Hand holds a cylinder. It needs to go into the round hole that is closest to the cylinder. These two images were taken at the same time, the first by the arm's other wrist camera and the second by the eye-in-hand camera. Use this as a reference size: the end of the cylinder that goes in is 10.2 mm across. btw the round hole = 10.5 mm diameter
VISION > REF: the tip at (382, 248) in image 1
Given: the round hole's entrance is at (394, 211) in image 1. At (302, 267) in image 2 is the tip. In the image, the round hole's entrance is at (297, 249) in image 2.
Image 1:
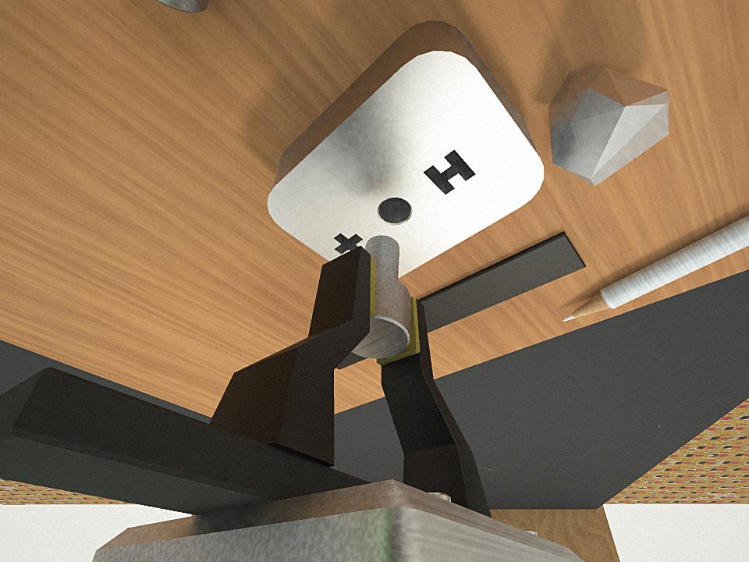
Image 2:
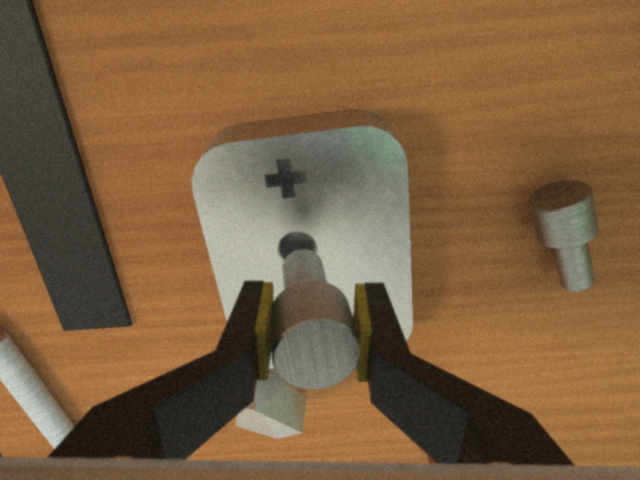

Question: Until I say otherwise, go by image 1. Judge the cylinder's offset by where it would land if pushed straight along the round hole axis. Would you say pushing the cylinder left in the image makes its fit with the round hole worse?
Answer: Yes
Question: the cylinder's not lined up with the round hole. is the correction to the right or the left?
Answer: to the right
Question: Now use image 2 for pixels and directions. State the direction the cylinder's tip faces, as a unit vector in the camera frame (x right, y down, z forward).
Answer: [-0.11, -0.47, 0.88]
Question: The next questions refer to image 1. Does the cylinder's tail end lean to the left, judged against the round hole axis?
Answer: Yes
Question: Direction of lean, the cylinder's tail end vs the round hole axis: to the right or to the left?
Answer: Left
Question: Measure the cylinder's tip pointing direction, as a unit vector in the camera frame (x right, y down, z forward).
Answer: [0.07, -0.72, 0.69]
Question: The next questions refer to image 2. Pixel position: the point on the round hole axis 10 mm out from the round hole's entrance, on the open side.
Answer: (297, 267)
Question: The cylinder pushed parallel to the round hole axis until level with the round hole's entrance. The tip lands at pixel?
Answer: (302, 238)
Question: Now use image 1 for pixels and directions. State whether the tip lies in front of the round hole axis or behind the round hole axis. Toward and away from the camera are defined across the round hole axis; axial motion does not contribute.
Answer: Behind
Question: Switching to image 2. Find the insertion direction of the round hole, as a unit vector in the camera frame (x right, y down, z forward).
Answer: [-0.02, -0.47, 0.88]
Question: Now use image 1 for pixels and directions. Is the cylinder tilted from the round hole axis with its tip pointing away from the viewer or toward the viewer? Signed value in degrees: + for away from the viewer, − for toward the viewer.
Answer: 4
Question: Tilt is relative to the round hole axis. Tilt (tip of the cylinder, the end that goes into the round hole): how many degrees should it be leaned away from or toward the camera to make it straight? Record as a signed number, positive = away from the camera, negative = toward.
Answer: -4°
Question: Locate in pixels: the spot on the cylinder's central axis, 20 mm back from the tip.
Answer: (377, 298)
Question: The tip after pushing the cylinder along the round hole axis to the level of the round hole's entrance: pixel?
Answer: (382, 213)
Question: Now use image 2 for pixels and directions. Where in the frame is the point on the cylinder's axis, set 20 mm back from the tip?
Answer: (310, 314)
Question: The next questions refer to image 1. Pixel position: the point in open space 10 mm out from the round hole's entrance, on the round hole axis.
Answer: (395, 233)
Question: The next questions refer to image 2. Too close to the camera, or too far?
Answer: Too close.
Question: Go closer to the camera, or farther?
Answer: Farther.
